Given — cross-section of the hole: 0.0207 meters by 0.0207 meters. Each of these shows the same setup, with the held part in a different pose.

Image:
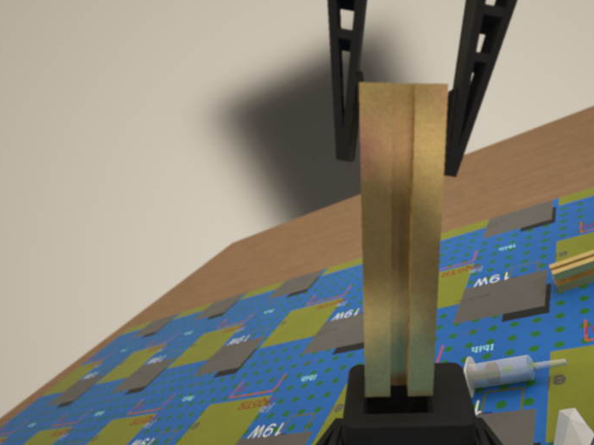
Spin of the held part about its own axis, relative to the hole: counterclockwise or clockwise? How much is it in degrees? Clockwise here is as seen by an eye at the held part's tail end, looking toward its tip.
Counterclockwise, 1°

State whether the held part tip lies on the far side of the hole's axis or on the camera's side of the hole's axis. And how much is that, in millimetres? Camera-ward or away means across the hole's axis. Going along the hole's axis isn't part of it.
Far side, 3 mm

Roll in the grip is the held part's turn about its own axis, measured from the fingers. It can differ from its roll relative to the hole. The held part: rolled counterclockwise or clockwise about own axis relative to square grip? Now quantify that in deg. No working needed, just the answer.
0°

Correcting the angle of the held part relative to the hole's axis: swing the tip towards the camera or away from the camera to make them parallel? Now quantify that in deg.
0°

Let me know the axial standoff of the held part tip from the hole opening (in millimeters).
4 mm

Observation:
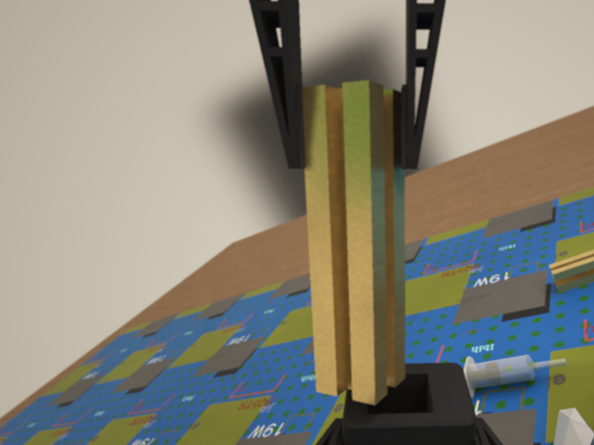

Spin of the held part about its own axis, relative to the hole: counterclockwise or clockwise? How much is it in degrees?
Clockwise, 27°

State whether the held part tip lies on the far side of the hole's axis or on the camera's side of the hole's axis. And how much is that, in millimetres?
0 mm

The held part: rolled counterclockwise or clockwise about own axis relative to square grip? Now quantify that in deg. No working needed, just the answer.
Clockwise, 27°

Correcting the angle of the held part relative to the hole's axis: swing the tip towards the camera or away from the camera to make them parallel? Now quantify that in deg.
Away, 9°

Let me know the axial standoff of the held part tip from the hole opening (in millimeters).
4 mm

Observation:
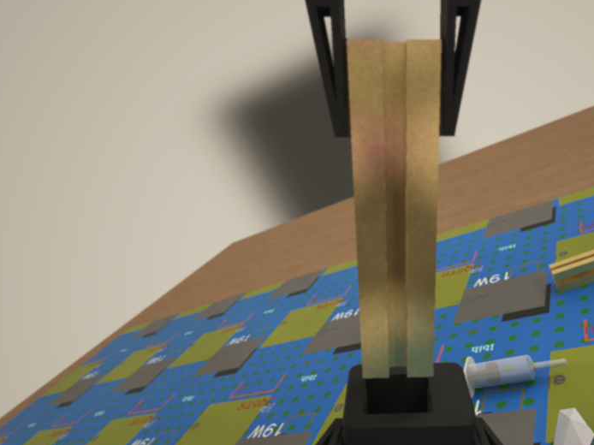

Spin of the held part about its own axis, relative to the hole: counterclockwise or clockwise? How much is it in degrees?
0°

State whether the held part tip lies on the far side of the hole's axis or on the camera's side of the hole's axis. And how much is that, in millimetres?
0 mm

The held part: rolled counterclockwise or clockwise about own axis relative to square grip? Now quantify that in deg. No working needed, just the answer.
0°

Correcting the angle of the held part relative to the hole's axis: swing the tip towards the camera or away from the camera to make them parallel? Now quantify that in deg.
0°

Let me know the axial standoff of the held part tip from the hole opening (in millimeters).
12 mm

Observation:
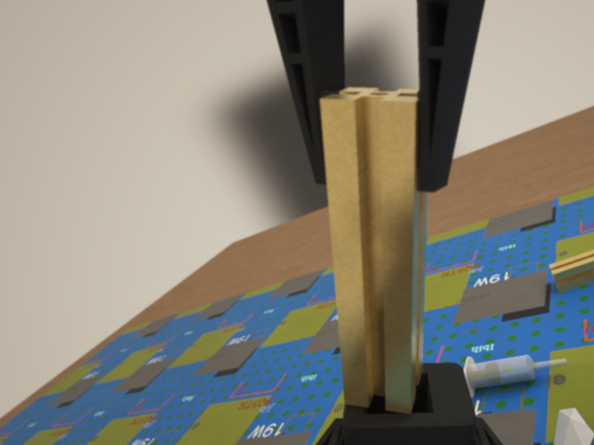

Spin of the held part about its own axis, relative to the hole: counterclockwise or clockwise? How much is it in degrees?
Clockwise, 14°

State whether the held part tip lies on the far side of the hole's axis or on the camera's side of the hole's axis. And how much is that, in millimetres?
0 mm

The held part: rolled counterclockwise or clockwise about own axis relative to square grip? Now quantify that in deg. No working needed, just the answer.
Counterclockwise, 11°

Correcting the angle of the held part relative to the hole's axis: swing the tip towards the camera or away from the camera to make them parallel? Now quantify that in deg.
Towards, 7°

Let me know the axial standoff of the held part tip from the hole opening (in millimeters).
2 mm

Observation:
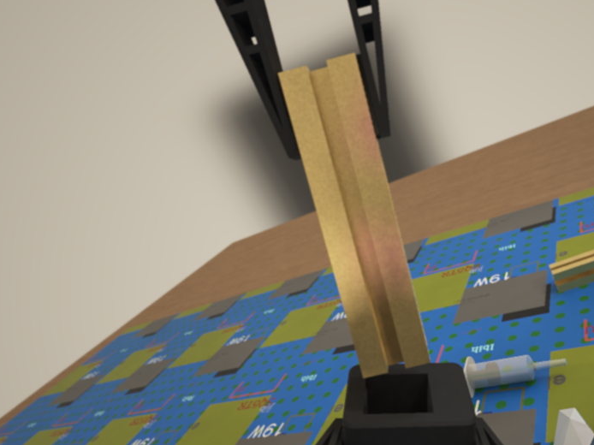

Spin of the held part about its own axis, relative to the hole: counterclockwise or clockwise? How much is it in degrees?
0°

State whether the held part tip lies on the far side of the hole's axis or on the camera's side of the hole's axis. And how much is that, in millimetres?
Far side, 2 mm

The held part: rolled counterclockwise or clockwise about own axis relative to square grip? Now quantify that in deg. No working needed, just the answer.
0°

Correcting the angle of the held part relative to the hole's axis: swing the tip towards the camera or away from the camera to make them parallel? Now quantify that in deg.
Away, 12°

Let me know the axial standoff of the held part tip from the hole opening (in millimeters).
11 mm

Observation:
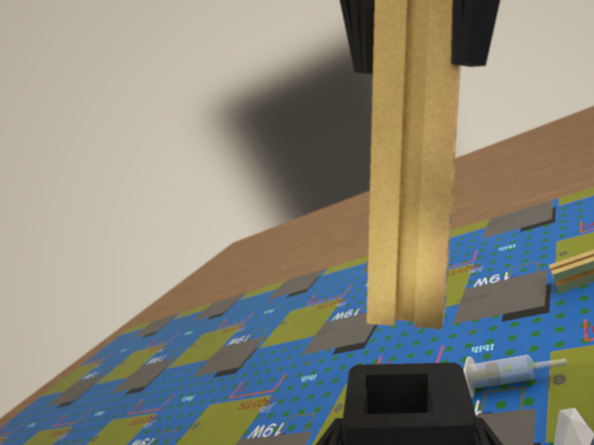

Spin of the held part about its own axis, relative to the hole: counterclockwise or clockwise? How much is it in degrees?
Clockwise, 10°

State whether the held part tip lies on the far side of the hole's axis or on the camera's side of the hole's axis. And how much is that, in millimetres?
Camera's side, 3 mm

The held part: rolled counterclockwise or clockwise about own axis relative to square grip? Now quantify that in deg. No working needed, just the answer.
Counterclockwise, 30°

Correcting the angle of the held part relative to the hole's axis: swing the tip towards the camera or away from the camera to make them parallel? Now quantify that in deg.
Away, 11°

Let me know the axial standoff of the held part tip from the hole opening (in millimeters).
28 mm

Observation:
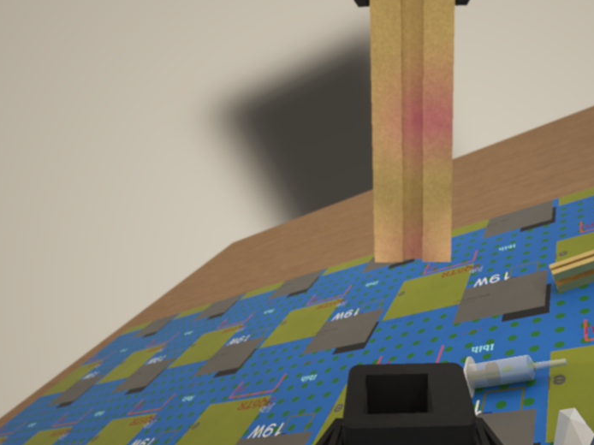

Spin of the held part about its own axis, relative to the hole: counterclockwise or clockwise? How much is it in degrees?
Clockwise, 3°

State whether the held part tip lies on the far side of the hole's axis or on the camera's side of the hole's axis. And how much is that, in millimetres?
Far side, 4 mm

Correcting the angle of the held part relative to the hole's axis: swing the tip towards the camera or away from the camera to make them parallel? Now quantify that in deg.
Away, 11°

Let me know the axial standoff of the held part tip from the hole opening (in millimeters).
43 mm

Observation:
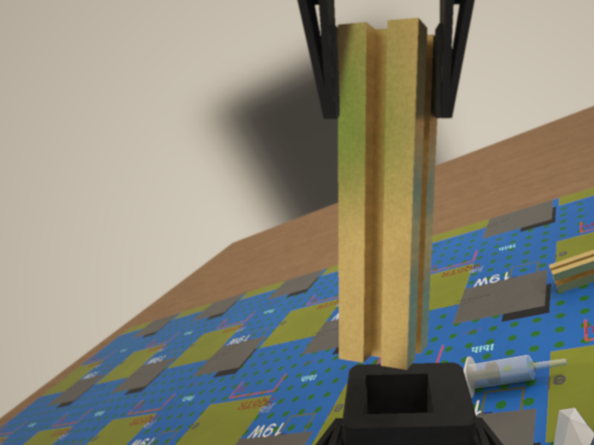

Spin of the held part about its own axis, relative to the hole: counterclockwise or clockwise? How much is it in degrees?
Clockwise, 21°

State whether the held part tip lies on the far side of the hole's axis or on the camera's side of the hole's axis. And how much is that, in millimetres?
Camera's side, 3 mm

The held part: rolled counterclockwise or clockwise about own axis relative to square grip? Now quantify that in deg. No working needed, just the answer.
Clockwise, 20°

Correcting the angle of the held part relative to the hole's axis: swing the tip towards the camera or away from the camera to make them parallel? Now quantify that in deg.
Away, 9°

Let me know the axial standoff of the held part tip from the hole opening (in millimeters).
17 mm
